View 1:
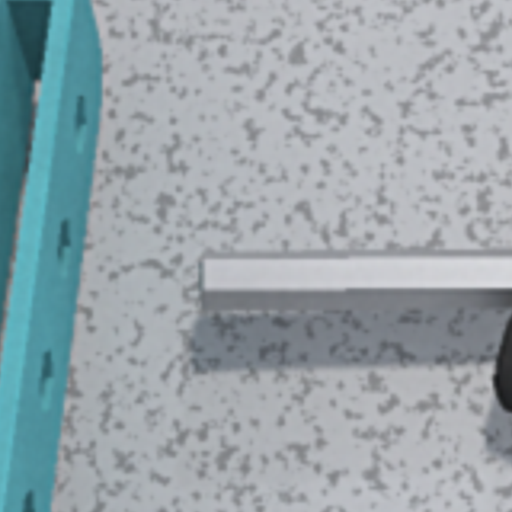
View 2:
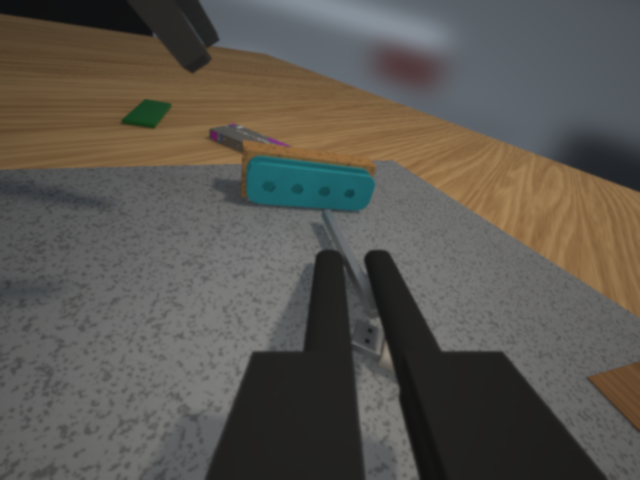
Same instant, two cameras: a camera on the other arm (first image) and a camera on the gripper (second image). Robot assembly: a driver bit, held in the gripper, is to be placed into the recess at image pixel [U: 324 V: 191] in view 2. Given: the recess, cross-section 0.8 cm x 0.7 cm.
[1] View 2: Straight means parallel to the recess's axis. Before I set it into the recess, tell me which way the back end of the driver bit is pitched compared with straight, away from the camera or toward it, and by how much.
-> Away from the camera by 3°
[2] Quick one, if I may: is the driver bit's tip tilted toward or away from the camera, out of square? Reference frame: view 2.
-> Toward
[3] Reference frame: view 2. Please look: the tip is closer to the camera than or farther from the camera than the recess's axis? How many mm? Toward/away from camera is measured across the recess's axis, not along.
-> 4.7 mm farther
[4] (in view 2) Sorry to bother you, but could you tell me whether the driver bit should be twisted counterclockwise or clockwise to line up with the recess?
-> Clockwise
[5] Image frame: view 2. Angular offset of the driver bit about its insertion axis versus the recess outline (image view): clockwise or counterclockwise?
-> counterclockwise
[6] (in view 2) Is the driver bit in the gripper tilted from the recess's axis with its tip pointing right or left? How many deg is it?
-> 2 deg left
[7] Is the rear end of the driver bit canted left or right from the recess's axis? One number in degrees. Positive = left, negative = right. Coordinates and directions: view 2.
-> -2
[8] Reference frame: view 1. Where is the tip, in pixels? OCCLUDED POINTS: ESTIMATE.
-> x=201, y=281
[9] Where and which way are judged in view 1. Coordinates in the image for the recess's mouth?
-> x=64, y=248
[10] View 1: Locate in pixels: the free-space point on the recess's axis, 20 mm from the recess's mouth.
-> x=230, y=253
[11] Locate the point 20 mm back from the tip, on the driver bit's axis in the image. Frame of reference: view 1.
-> x=365, y=279
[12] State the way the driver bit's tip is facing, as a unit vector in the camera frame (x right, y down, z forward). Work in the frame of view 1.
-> [-1.00, 0.01, -0.02]
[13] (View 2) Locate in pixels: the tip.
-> x=326, y=213
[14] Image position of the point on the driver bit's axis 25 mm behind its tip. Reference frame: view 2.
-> x=339, y=239
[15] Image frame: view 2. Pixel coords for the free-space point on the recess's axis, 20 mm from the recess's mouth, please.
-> x=331, y=208
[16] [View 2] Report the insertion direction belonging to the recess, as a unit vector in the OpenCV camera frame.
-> [-0.24, -0.63, 0.74]
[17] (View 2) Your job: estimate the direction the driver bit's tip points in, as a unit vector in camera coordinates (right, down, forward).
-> [-0.29, -0.65, 0.71]
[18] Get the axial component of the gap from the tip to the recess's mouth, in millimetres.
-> 16.0
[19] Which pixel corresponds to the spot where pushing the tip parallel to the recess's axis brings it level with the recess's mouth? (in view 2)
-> x=321, y=200
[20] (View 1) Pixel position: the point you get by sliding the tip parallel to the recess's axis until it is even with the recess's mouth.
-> x=70, y=277
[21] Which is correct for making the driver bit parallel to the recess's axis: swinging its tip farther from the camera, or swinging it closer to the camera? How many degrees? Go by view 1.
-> 3 deg farther
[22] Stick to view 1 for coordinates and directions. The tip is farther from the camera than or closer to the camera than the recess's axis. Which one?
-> Farther
